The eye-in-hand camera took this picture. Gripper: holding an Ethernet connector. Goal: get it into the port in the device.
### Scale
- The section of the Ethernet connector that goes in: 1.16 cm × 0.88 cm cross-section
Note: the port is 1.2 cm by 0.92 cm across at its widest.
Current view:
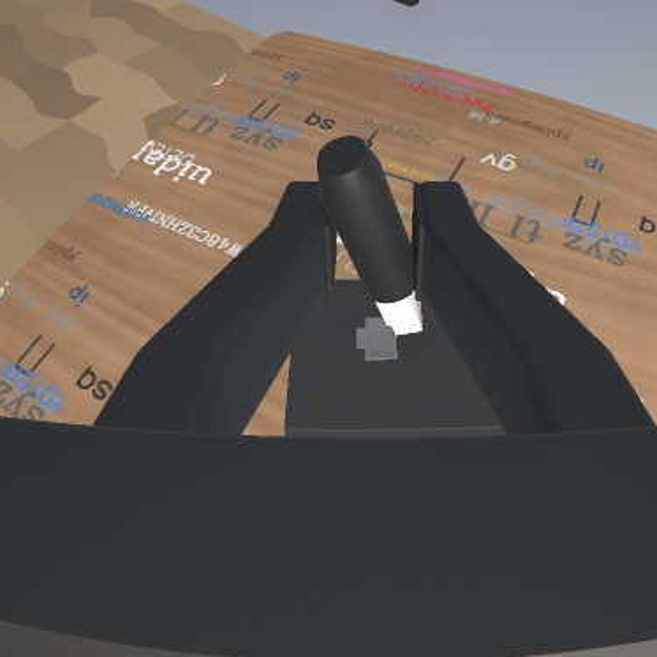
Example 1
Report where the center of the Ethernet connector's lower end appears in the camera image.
[408, 314]
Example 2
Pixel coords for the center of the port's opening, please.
[380, 338]
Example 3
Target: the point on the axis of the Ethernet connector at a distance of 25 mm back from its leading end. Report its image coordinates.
[381, 250]
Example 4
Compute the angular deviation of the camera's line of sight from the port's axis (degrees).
34
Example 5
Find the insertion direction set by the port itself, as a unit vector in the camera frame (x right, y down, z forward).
[0.03, 0.67, 0.74]
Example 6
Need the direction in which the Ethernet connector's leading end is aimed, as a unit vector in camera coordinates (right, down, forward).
[0.28, 0.65, 0.70]
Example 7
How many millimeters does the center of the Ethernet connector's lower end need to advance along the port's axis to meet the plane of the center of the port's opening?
8 mm
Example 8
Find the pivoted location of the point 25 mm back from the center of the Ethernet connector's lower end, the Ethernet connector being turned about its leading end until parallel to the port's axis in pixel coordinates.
[410, 248]
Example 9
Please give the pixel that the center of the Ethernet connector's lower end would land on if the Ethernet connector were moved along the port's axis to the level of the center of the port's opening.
[408, 333]
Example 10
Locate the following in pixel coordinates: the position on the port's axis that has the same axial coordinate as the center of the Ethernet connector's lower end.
[380, 319]
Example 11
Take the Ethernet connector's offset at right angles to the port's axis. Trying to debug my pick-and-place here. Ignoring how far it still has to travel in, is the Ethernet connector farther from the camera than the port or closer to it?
Farther
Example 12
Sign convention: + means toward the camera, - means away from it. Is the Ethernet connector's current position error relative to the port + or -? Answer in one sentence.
The error is -.
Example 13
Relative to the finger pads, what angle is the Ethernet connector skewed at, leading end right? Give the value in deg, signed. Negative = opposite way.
16
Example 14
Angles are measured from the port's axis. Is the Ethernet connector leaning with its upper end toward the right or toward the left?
Its upper end is leaning toward the left.
